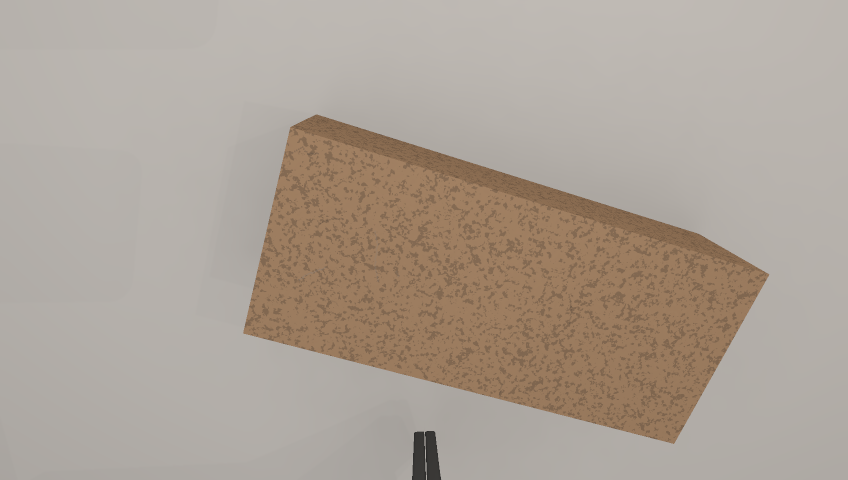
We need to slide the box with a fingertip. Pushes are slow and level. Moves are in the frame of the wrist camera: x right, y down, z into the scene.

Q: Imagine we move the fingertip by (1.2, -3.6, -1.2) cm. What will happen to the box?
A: It slides along with almost no turn.

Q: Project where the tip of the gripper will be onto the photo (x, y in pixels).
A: (481, 291)

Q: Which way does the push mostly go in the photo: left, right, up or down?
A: up

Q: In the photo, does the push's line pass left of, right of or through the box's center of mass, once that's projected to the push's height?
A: Through it

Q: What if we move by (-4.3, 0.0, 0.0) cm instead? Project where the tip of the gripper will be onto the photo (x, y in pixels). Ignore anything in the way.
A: (235, 445)

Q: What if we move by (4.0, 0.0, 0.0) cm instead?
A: (600, 445)
